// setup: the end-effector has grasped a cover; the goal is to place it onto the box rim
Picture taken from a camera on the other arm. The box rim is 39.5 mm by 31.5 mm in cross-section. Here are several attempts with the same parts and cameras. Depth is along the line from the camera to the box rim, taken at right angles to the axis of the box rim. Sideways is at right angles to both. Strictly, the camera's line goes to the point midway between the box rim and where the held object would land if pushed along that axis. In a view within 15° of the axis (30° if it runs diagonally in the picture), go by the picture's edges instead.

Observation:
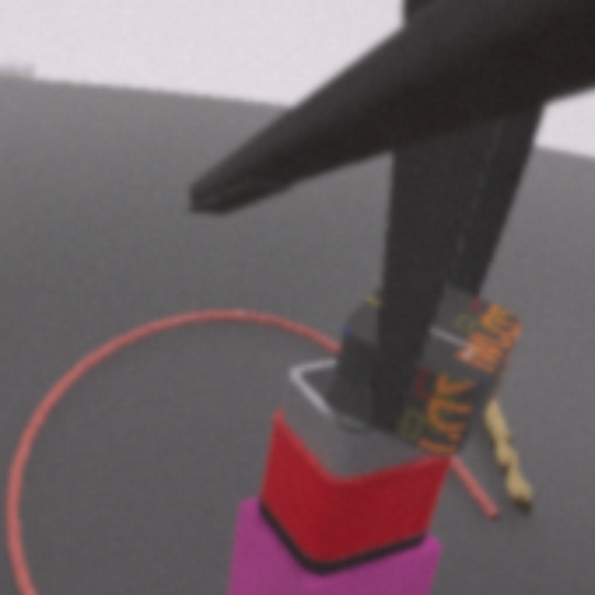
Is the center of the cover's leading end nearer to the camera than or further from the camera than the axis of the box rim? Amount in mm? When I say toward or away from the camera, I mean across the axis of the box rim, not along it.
Nearer, 3.8 mm

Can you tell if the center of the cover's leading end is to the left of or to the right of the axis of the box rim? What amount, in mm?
Right, 10.6 mm

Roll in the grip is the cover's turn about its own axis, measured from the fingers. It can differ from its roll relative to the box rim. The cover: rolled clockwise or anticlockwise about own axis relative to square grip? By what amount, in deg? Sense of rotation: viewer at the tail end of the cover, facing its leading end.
0°

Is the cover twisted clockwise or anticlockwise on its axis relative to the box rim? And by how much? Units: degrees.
Anticlockwise, 32°
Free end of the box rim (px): (375,388)
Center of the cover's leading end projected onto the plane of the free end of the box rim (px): (412,406)
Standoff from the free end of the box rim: 3.8 mm

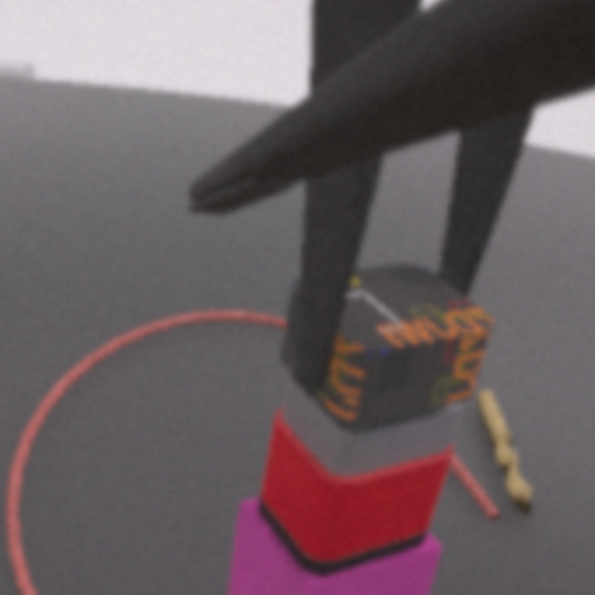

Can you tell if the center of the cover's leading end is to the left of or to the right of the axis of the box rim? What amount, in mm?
Left, 0.5 mm

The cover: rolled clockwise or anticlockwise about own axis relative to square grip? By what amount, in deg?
Clockwise, 13°

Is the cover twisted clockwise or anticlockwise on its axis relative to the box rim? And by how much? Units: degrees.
0°
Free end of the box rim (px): (375,388)
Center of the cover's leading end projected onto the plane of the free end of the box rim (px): (373,388)
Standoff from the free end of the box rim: 4.3 mm

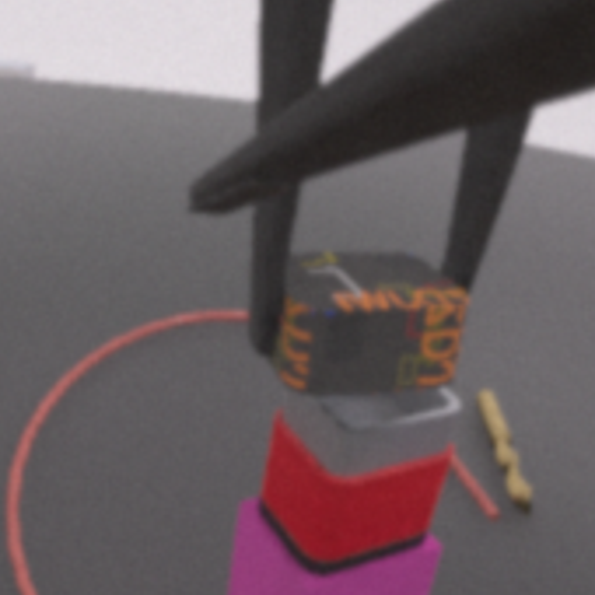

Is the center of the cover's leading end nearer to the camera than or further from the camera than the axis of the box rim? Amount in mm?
Nearer, 8.3 mm

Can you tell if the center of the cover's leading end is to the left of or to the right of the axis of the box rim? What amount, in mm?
Left, 7.5 mm

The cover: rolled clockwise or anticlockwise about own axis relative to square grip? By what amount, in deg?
Clockwise, 3°

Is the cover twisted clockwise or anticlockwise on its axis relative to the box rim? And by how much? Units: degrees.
Clockwise, 13°
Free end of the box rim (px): (375,388)
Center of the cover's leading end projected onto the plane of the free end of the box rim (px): (344,398)
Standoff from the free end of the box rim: 12.2 mm

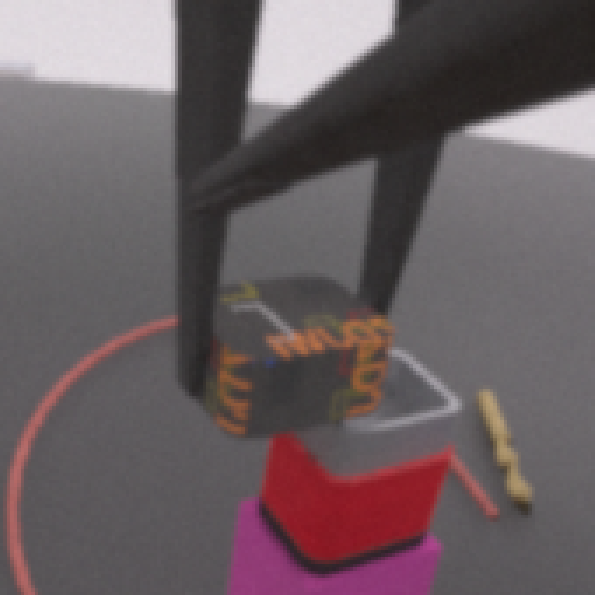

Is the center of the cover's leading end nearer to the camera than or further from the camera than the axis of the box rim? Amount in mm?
Nearer, 12.7 mm

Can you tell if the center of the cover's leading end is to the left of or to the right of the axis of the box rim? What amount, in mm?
Left, 24.9 mm

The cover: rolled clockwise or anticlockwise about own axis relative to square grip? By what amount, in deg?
0°

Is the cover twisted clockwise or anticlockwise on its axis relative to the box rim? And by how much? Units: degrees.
0°
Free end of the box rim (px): (375,388)
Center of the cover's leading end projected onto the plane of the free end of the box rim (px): (277,394)
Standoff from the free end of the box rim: 1.8 mm

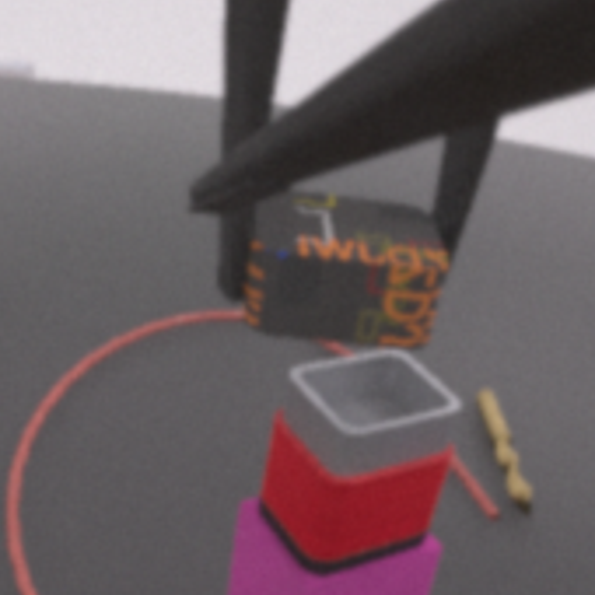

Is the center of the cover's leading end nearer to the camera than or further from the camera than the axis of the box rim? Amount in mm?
Nearer, 6.9 mm

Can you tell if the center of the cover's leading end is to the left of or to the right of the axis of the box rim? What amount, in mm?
Left, 14.9 mm

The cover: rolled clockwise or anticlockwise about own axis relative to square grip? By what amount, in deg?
Clockwise, 22°

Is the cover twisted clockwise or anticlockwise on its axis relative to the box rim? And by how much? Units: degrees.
Clockwise, 30°
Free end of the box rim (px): (375,388)
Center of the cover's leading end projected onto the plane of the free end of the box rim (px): (317,390)
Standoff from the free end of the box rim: 25.2 mm

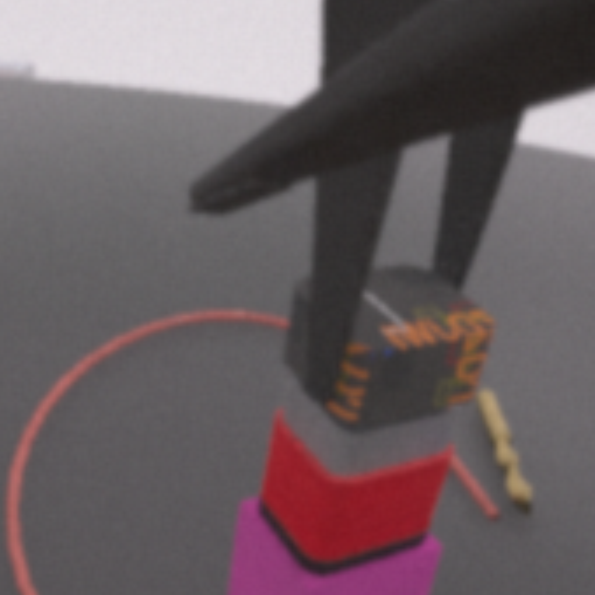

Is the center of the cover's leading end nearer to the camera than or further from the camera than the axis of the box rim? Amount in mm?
Nearer, 0.1 mm

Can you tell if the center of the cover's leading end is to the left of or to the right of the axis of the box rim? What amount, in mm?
Right, 0.1 mm

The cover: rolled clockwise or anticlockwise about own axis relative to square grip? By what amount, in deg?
Clockwise, 21°

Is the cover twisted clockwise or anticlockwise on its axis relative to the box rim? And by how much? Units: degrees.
0°
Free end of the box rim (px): (375,388)
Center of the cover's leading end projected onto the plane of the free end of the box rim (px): (376,389)
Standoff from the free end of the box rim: 4.1 mm
